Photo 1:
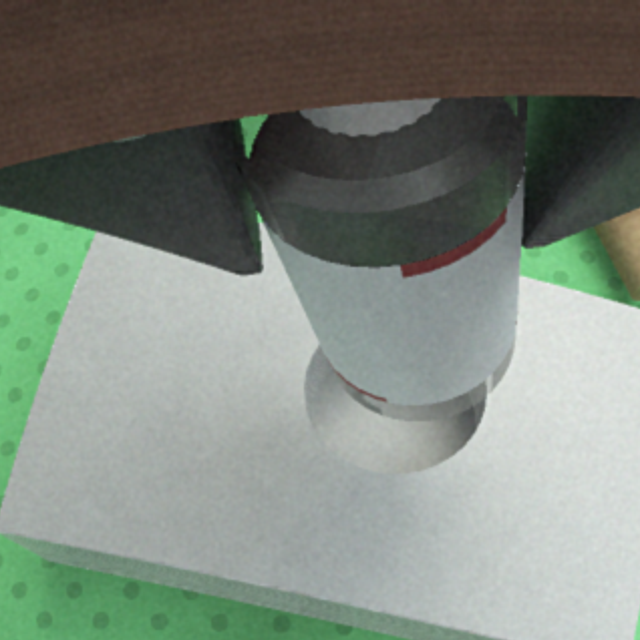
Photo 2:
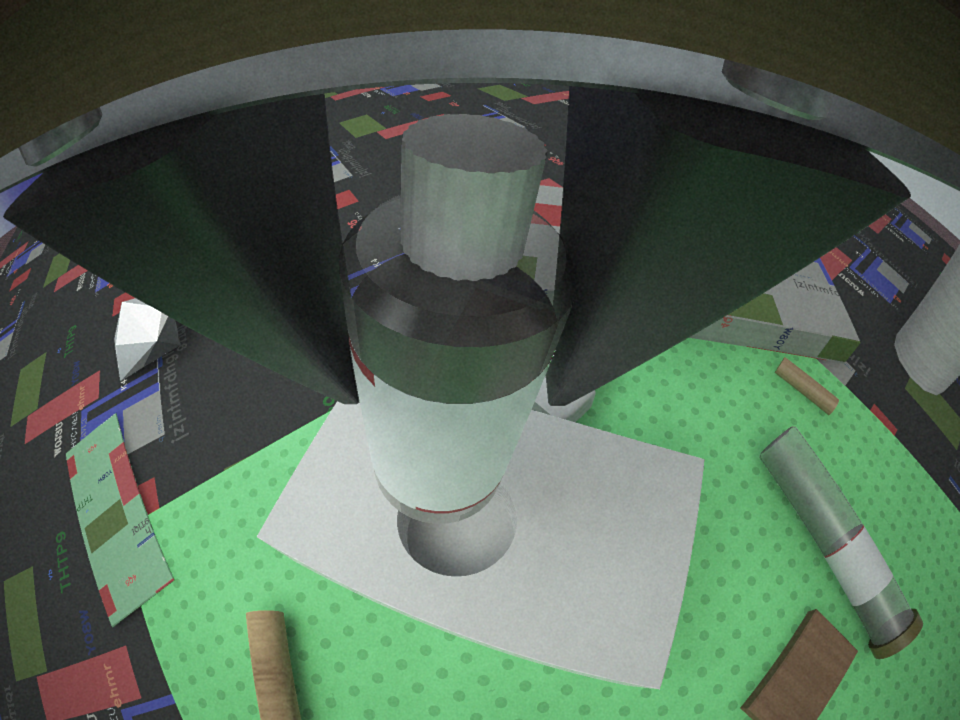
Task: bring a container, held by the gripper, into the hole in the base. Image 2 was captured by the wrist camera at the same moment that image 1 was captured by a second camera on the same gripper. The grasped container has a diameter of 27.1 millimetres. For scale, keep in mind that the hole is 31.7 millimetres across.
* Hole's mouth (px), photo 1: (395, 387)
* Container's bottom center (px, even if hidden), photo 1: (421, 340)
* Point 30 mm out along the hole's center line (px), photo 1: (402, 310)
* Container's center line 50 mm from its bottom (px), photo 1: (380, 134)
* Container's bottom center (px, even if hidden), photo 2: (437, 466)
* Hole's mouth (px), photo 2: (456, 518)
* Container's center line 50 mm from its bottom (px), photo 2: (456, 295)
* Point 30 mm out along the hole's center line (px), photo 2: (447, 472)
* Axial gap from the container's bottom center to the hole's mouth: 26 mm
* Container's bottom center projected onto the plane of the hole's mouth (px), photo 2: (447, 506)
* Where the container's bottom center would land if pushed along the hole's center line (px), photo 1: (412, 403)
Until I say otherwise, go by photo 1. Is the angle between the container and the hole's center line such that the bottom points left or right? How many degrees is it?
Right, 8 degrees
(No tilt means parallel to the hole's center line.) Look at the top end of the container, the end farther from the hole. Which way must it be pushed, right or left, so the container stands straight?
Right
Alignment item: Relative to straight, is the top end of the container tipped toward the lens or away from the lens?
The top end is tipped 2° toward the lens.
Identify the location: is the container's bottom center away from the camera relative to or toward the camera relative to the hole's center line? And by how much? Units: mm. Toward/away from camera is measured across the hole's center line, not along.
Toward, 3 mm
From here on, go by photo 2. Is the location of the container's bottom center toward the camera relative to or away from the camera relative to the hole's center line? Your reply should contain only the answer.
Away
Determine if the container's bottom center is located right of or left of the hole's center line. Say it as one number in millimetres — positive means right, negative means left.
-2
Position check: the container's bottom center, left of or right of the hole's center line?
Left
